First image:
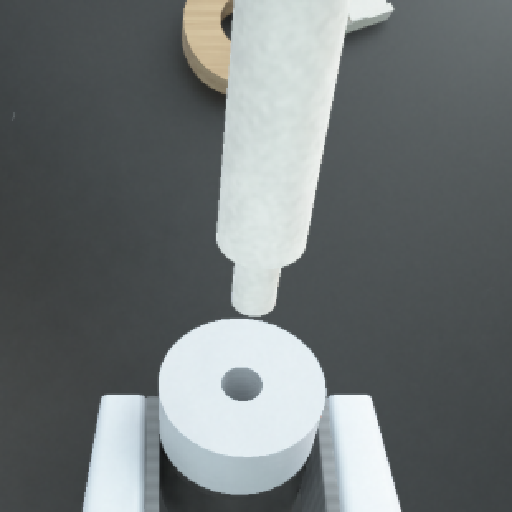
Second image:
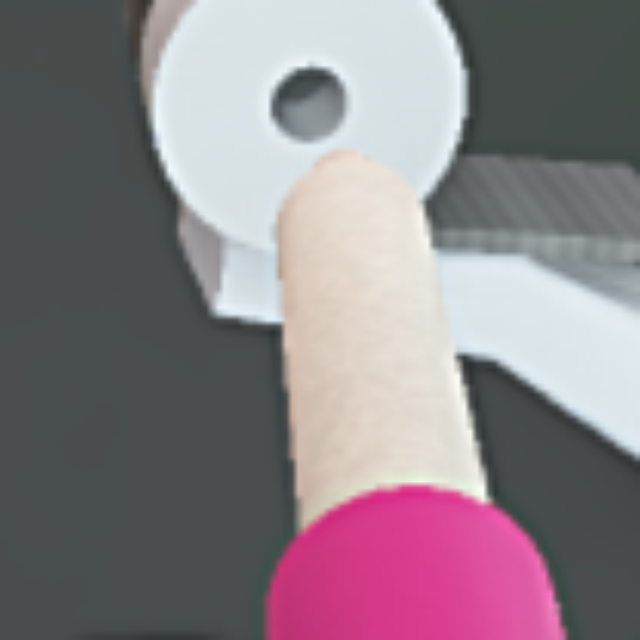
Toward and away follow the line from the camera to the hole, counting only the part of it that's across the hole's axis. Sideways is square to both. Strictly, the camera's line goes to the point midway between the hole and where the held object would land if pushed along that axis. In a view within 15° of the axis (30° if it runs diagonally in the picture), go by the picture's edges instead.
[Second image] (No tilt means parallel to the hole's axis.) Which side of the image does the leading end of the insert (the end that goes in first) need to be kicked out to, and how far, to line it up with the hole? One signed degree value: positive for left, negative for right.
5°
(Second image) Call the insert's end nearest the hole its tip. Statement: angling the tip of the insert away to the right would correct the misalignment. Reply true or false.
false
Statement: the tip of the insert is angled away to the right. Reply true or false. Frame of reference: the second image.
true
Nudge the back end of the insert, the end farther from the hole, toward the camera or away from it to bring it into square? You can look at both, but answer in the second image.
Away from it
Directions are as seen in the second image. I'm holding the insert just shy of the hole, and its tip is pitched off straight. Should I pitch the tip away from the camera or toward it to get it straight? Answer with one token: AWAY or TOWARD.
TOWARD
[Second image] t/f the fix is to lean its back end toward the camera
false
